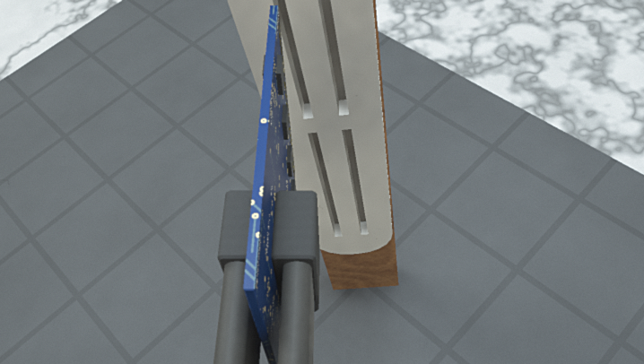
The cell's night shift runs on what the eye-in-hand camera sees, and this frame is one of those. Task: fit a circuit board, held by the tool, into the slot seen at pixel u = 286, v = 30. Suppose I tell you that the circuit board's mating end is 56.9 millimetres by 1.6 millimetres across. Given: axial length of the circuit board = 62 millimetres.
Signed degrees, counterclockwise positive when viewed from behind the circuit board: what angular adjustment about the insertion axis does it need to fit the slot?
+8
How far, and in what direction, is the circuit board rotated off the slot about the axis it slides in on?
8 degrees clockwise
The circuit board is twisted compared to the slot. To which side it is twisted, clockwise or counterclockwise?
Clockwise
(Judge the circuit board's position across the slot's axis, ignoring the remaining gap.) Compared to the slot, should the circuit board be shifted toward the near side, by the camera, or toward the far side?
Toward the near side, 17.8 mm.
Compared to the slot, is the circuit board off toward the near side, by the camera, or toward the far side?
Toward the far side, 17.8 mm.
